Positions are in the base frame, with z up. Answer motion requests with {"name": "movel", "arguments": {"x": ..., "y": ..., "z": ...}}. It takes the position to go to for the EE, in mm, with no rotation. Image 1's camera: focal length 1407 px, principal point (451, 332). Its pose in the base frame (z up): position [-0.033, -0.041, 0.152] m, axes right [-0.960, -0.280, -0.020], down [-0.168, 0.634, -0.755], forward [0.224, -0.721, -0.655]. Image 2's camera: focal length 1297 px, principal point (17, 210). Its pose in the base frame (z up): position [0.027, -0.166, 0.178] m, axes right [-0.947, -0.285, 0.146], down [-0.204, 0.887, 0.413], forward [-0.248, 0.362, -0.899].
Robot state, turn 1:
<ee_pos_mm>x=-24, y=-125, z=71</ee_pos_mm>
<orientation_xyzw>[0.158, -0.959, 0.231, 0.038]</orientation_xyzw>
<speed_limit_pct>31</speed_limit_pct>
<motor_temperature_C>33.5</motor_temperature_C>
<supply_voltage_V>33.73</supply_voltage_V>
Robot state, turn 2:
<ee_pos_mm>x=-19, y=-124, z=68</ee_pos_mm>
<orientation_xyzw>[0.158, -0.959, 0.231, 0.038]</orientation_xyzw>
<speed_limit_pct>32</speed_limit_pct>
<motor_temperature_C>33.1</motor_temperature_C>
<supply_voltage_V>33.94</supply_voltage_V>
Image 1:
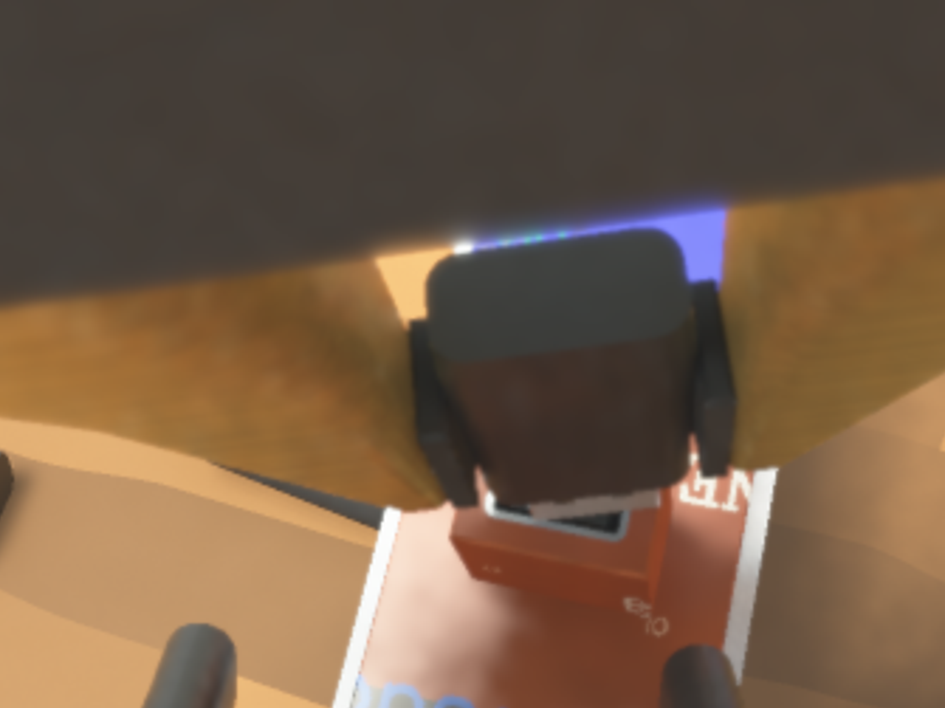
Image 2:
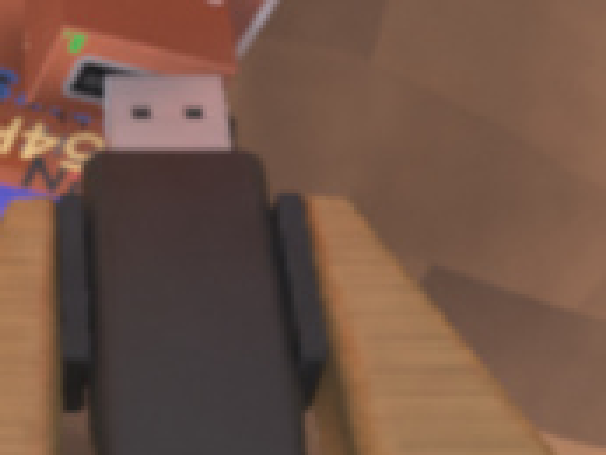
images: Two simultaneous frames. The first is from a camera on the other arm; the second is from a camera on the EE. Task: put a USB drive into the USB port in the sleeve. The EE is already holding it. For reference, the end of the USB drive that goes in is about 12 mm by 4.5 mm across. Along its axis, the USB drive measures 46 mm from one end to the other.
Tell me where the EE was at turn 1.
x=-24, y=-125, z=71
